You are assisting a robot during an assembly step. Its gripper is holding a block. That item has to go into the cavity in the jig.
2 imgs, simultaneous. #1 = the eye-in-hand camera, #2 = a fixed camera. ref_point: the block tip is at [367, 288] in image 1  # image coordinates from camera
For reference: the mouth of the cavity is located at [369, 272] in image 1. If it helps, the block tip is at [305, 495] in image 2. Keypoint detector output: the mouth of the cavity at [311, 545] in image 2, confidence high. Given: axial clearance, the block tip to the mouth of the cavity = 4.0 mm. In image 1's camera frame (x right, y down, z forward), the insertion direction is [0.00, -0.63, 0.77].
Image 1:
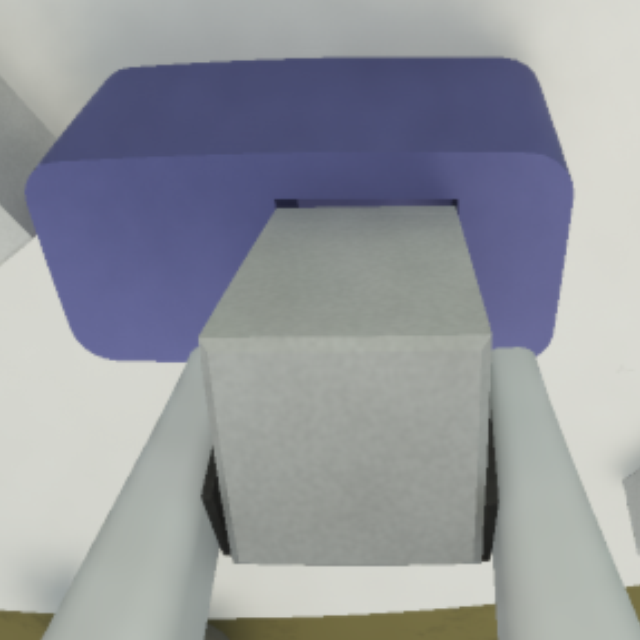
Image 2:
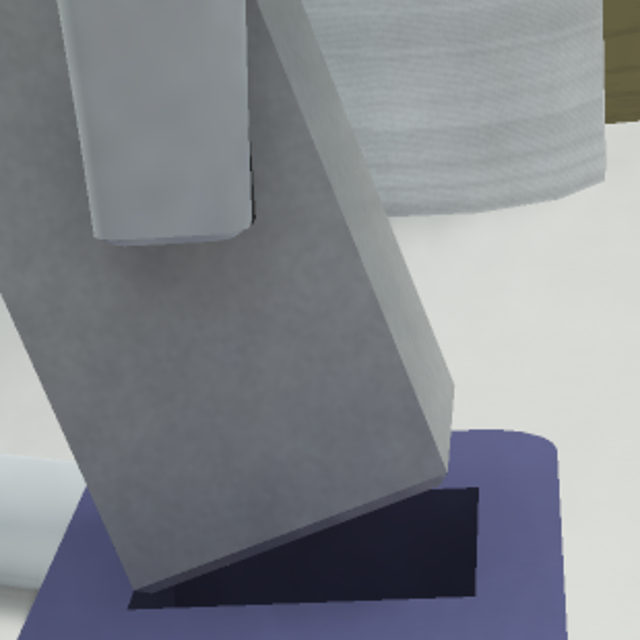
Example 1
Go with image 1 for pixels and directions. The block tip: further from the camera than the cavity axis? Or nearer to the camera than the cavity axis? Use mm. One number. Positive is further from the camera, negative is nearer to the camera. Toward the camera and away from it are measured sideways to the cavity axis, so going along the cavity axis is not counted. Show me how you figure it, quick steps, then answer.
Image 1: tip at [367, 288], cavity at [369, 272]
Image 2: tip at [305, 495], cavity at [311, 545]
Let g be the gap along the axis, d the offset away from image 1's camera, and s the offset to the right in image 1
s ≈ 0.0 mm
In image 1 it looks 2.3 mm out along the axis: 0.62 g + 0.79 d = 2.3
In image 2 it looks 3.8 mm out along the axis: 0.95 g - 0.06 d + 0.32 s = 3.8
Solving: g = 4.0 mm, d = -0.2 mm
Answer: -0.2

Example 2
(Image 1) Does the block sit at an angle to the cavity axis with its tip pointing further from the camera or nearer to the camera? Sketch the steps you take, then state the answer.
If it were straight, the block would be seen about 39° from end-on
It's seen about 20° from end-on
Its back end leans 39 - 20 = 19° nearer to the camera, so its tip points further from the camera
Answer: Further
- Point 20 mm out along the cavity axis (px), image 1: [361, 372]
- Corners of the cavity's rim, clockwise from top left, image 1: [274, 199], [458, 198], [453, 336], [292, 335]
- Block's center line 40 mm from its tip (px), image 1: [351, 443]
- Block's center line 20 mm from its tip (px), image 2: [200, 246]
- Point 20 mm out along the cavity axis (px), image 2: [293, 283]
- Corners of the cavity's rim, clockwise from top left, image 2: [166, 500], [478, 487], [475, 596], [126, 609]
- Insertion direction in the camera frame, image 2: [0.08, 0.92, 0.39]
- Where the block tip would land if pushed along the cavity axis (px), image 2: [308, 545]
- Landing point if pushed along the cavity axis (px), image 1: [369, 271]
